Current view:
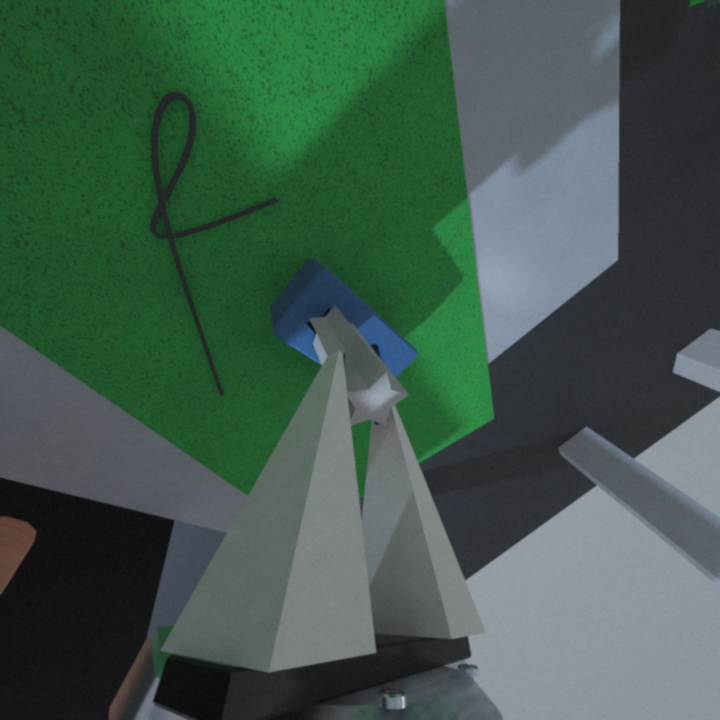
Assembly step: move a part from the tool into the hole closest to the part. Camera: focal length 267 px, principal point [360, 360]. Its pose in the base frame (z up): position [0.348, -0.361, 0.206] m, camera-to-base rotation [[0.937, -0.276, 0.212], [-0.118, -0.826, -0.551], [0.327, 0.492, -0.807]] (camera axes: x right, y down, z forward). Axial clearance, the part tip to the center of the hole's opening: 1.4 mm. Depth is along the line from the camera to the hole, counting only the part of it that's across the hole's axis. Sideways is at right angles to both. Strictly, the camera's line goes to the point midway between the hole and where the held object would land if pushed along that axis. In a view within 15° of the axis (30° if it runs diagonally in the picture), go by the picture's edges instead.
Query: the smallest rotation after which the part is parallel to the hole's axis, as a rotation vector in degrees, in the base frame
[0, 0, 0]
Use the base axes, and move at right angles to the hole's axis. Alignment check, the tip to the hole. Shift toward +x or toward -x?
-x
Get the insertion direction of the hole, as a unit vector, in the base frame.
[0.00, 0.00, -1.00]
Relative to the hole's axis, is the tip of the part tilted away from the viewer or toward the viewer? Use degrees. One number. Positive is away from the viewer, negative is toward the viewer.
0
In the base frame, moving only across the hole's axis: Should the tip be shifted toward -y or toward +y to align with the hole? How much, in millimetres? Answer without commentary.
1 mm -y
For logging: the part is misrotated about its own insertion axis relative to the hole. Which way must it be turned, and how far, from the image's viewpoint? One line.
counterclockwise 7 degrees
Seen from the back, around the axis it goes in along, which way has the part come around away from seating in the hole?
Clockwise
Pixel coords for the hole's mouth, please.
[327, 329]
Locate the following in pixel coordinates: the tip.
[330, 327]
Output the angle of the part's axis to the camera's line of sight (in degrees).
27
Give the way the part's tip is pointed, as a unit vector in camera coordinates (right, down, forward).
[-0.33, -0.49, 0.81]
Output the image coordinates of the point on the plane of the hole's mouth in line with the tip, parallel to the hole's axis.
[329, 327]
